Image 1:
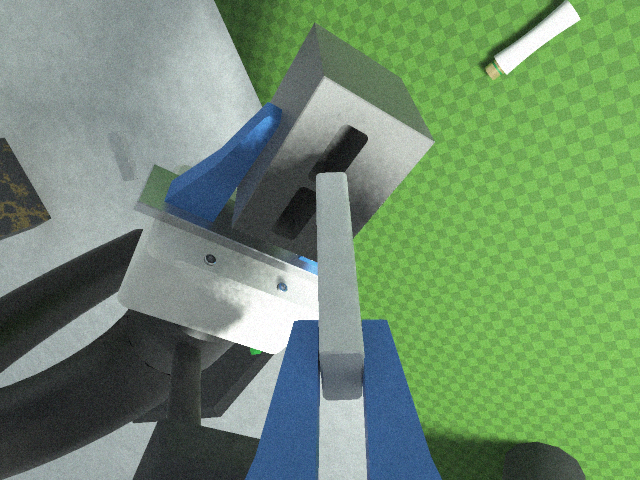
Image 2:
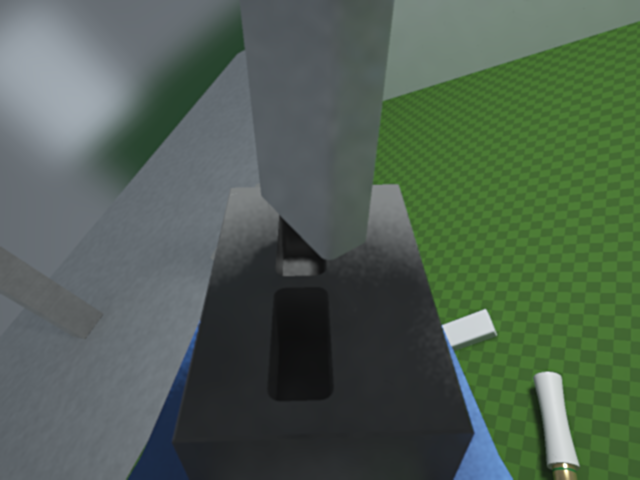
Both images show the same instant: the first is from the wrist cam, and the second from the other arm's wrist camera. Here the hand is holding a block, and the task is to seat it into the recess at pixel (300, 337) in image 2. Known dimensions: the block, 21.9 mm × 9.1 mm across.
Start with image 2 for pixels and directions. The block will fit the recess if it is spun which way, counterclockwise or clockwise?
clockwise
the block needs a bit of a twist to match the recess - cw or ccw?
cw
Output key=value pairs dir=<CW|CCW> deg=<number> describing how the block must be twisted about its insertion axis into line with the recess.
dir=CW deg=34.3
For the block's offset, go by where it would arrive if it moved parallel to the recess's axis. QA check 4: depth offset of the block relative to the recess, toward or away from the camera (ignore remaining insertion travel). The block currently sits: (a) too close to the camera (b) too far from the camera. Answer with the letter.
b
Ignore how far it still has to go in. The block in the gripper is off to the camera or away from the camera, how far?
Away from the camera, 17.6 mm.
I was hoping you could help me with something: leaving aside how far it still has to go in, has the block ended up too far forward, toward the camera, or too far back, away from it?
back
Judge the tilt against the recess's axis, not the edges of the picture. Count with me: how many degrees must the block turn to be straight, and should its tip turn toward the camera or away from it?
5.3 degrees, toward the camera.
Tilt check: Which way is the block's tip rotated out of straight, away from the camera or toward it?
The tip is rotated 5.3° away from the camera.
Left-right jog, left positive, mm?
2.4 mm
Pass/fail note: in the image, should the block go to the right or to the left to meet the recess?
To the left
